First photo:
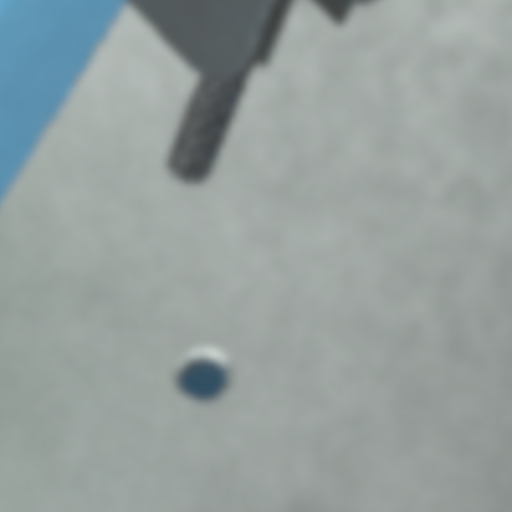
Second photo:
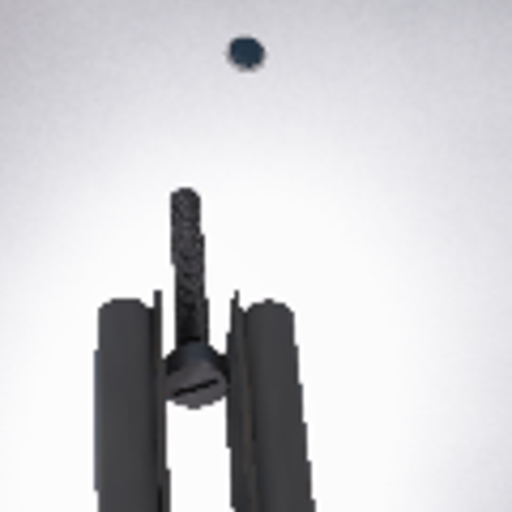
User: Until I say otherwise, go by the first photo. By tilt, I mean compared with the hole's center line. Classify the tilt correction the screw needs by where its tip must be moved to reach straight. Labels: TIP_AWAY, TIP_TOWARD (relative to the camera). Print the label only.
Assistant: TIP_AWAY

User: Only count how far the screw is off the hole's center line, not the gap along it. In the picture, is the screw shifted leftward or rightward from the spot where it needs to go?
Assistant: It's shifted leftward.

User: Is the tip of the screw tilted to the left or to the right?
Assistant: The tip is tilted to the left.
